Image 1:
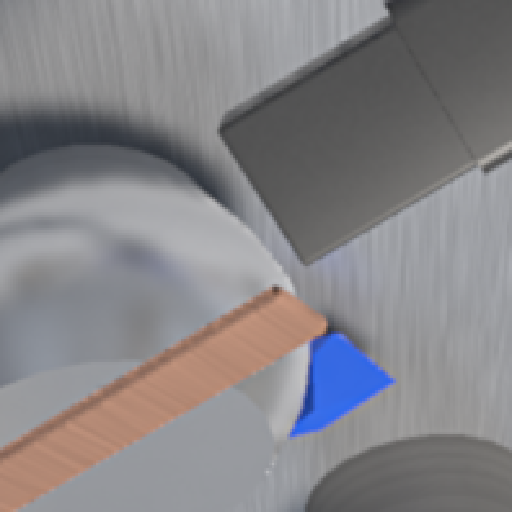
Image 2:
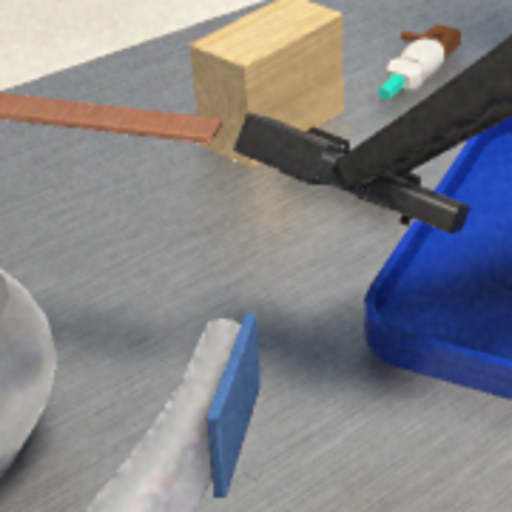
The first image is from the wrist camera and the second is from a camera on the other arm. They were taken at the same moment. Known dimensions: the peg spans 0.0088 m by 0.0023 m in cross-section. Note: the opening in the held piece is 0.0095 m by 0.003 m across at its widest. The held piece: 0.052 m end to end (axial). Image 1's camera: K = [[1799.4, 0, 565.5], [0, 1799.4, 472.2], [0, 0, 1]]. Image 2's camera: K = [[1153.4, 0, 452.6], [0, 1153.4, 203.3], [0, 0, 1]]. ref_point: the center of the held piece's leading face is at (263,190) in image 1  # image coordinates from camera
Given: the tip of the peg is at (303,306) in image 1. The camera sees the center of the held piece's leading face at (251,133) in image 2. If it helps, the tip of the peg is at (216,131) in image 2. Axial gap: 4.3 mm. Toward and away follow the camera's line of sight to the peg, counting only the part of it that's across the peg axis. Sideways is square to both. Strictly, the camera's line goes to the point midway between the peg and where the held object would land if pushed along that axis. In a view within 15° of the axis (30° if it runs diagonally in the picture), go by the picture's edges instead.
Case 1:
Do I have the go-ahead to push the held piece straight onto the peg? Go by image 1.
Not yet. Tilt the held piece's tail end 15.4° toward the viewer, pivoting on its leading end. Roll it 34.0° anticlockwise, as seen from its tail end. Move the held piece 11.9 mm toward the bottom of the picture and 2.7 mm away from the viewer. Then slide it straight on.

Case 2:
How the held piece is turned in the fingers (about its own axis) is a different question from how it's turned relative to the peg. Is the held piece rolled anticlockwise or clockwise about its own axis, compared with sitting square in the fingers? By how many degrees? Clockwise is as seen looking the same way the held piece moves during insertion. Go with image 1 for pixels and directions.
anticlockwise, 0.1°
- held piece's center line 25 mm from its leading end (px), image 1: (480,61)
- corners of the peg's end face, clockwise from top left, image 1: (279,285), (325,318), (327,326), (281,294)
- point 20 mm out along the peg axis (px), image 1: (462,213)
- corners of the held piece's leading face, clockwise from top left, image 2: (247,111), (270,116), (255,154), (232,151)
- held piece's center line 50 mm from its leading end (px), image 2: (452,216)
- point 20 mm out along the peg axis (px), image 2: (306,142)
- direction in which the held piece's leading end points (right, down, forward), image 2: [-0.92, -0.37, 0.15]
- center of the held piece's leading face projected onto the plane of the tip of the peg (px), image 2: (233,131)
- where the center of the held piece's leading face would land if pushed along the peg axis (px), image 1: (230,211)
